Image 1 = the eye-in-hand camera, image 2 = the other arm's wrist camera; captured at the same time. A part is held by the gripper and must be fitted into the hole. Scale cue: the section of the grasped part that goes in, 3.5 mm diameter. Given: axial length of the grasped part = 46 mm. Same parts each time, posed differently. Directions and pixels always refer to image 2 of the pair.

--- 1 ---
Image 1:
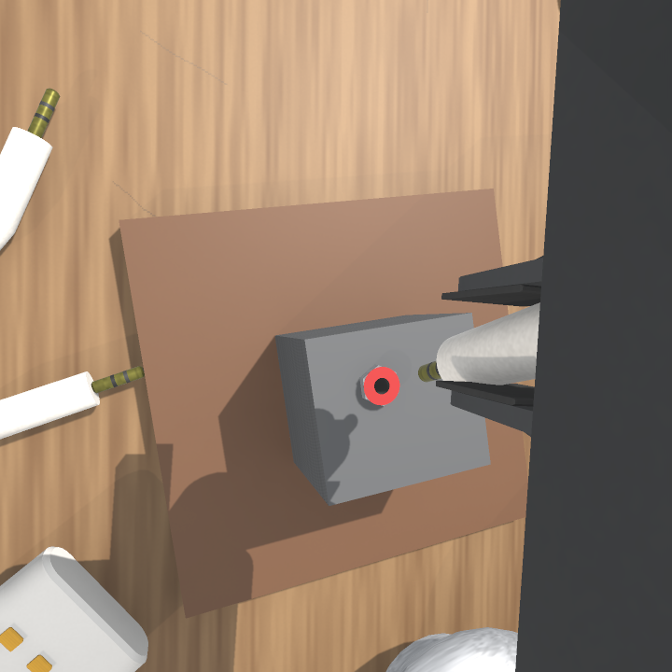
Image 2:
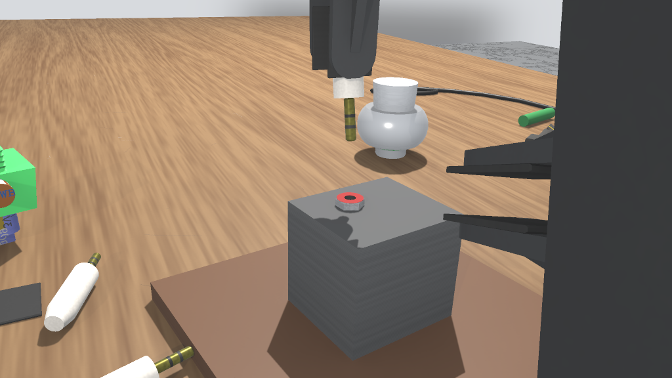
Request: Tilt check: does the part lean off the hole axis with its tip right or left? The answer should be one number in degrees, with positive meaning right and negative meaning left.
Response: +5
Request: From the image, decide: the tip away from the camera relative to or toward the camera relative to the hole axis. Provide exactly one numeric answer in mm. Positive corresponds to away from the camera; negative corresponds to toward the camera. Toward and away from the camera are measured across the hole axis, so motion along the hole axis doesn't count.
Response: +5
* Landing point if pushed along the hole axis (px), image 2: (348, 191)
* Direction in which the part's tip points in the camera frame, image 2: [0.05, 0.98, 0.19]

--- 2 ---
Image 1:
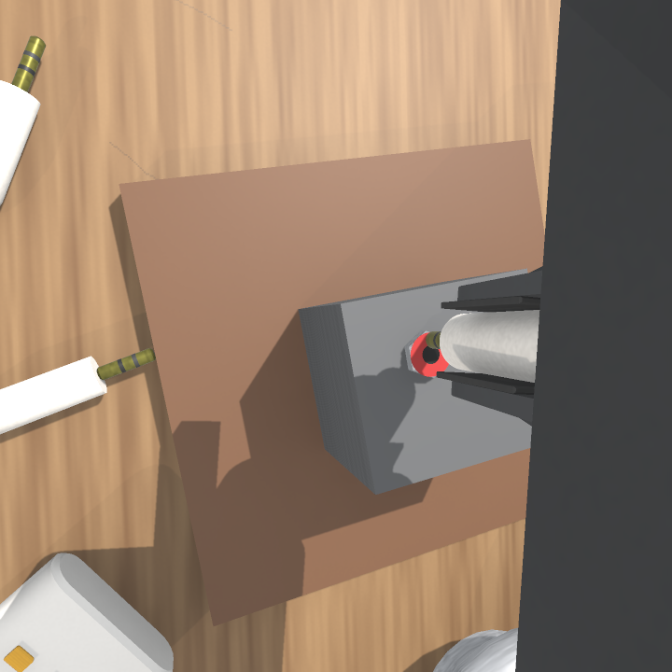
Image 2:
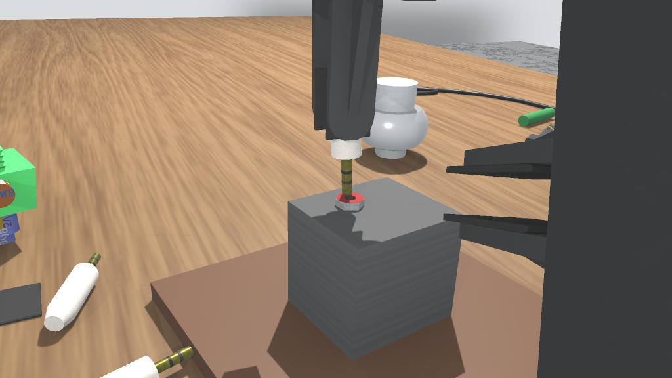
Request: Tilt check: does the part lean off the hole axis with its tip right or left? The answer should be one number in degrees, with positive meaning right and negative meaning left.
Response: +3
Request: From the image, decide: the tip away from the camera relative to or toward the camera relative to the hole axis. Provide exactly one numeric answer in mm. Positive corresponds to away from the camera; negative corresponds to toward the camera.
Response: +3
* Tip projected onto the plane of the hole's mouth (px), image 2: (347, 194)
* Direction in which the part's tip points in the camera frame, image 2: [0.03, 0.91, 0.40]

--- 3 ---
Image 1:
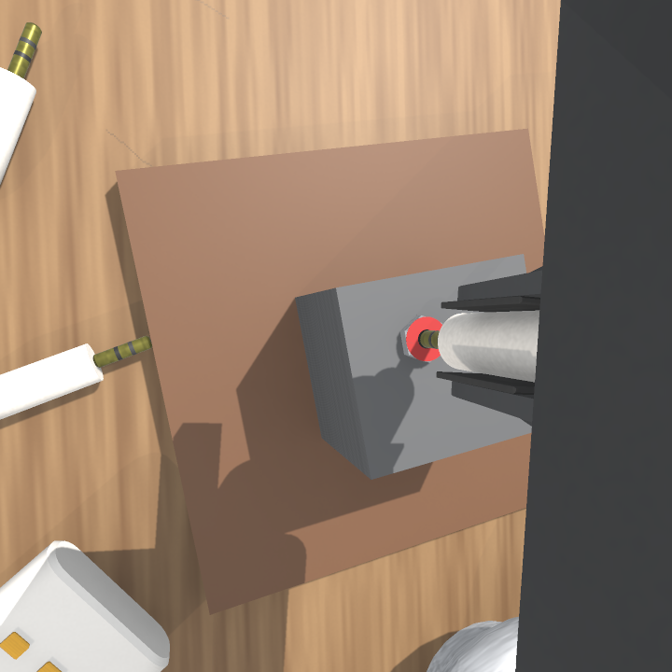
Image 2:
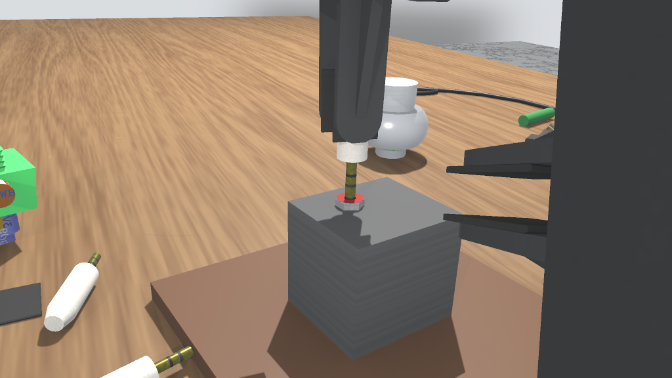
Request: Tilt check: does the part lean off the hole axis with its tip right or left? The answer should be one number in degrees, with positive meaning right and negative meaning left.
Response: 0
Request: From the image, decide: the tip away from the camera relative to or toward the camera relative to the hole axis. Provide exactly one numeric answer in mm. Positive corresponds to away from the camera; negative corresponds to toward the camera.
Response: 0
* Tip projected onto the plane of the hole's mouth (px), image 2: (350, 197)
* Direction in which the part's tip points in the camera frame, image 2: [-0.03, 0.92, 0.39]

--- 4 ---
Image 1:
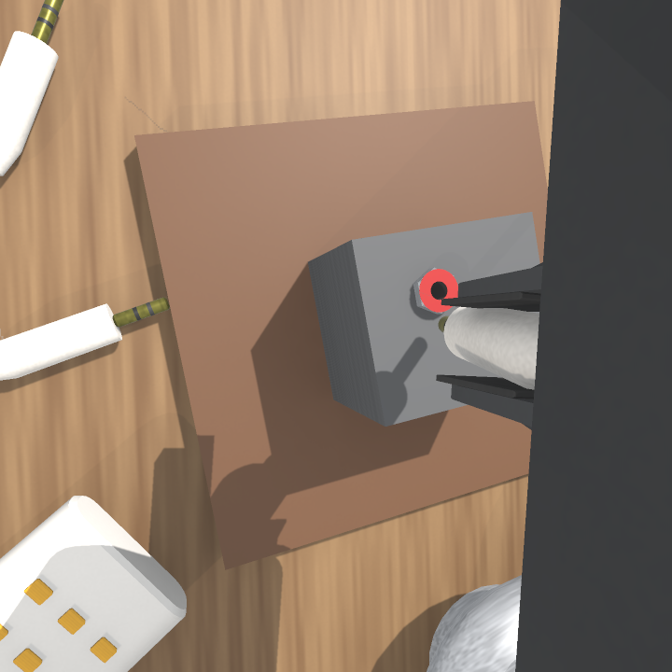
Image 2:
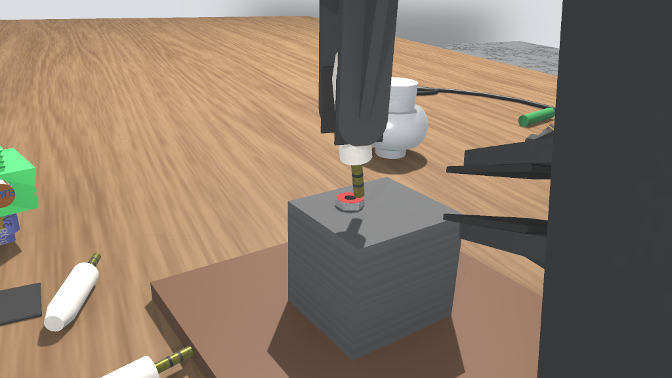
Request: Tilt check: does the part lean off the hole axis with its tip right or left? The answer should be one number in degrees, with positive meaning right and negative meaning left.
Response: +6
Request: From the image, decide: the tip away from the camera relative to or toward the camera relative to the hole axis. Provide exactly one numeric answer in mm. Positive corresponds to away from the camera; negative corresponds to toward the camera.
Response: -6
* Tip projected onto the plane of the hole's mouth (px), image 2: (358, 206)
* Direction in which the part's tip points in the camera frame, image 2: [0.09, 0.85, 0.52]
